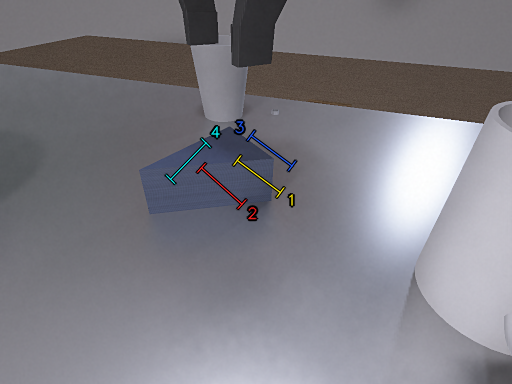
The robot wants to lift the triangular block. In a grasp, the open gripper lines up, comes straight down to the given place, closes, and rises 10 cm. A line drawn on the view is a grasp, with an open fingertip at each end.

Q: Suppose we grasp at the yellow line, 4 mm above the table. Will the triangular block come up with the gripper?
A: No
